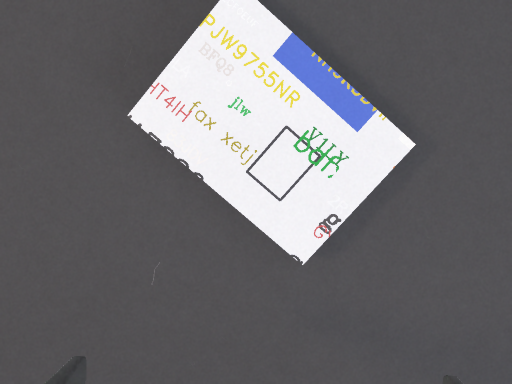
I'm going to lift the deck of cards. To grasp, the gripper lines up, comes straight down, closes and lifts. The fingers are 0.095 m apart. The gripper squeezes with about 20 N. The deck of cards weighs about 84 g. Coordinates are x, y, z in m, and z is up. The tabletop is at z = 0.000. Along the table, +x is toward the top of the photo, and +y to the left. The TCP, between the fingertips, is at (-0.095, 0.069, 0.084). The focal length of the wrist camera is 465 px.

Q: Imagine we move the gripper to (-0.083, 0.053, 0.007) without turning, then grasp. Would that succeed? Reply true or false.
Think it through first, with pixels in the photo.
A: Open fingertips: (191, 245) and (417, 256)
Their height above the table: 0.007 m
Way in: clear.
The fingers overlap it by 0.011 m from their tips.
They meet a corner or a slope.
That's too steep for friction to hold.
Answer: false

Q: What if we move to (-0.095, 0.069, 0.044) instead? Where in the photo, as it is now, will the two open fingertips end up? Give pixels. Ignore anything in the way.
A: (130, 306) and (400, 320)
